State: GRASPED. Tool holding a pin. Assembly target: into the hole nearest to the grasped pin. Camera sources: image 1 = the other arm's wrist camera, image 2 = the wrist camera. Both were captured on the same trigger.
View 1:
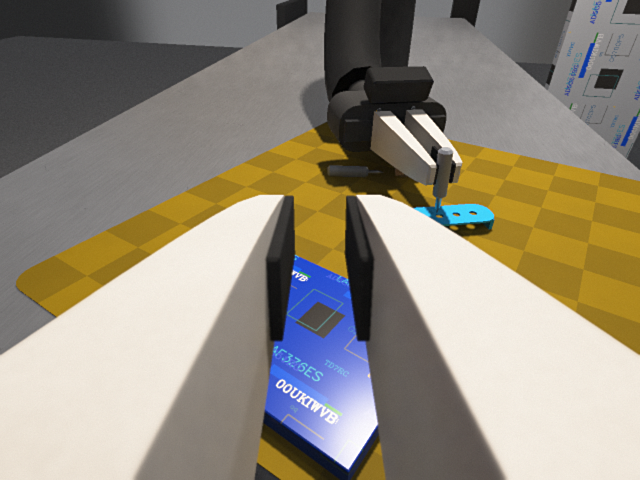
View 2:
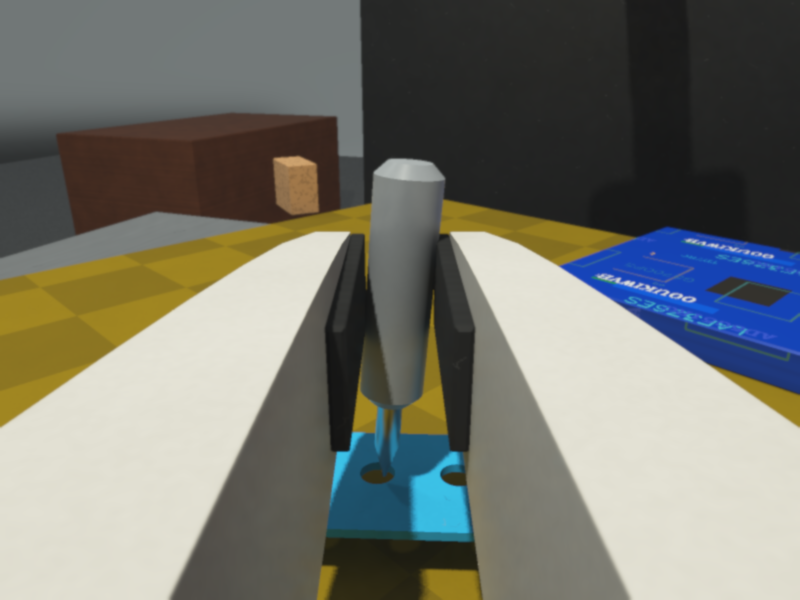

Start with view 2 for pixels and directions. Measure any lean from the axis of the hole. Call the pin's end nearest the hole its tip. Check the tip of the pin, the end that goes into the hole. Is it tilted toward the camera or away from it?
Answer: Toward the camera
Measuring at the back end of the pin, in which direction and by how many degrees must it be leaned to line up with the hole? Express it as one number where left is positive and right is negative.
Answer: +5°
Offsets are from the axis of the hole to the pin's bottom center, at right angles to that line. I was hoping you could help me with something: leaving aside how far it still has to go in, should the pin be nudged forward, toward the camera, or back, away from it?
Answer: back
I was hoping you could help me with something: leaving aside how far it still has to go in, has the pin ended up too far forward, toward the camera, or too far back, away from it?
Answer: forward
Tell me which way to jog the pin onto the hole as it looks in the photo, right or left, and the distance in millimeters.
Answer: Left, 1.2 millimeters
